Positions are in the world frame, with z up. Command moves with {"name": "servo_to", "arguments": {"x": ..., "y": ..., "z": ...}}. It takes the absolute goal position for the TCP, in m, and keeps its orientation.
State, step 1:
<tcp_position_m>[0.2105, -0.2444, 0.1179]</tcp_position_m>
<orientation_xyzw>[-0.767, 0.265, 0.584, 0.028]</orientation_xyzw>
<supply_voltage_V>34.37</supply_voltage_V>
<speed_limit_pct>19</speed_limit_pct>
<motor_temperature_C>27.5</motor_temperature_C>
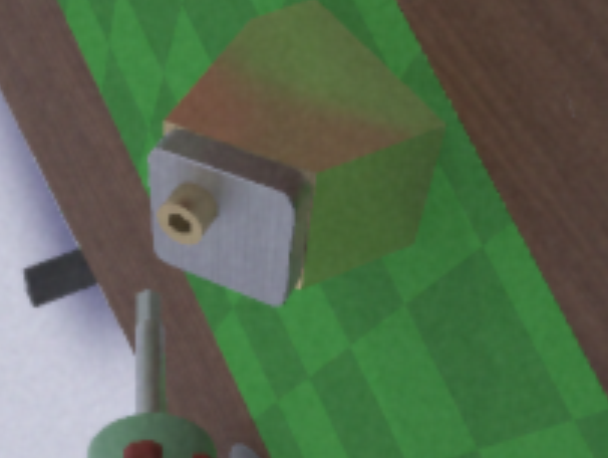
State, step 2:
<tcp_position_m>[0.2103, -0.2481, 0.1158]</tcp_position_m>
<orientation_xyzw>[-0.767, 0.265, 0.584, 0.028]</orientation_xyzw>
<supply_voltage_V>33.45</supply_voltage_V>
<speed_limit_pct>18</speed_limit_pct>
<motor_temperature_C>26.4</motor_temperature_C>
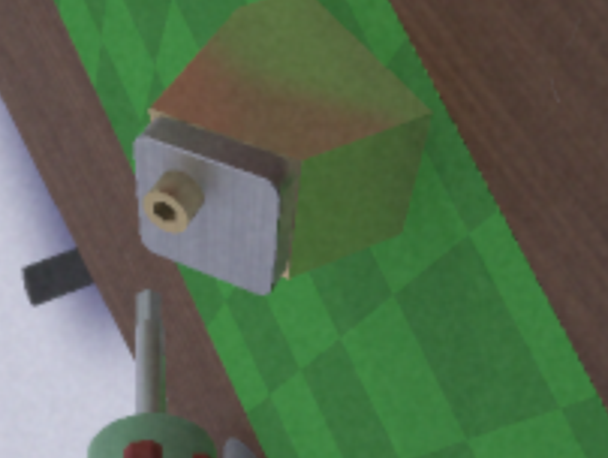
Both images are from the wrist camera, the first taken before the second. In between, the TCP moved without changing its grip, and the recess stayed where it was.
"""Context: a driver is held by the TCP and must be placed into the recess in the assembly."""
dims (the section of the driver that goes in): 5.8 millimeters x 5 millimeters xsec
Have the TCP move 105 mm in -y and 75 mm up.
{"name": "servo_to", "arguments": {"x": 0.2103, "y": -0.3531, "z": 0.1908}}
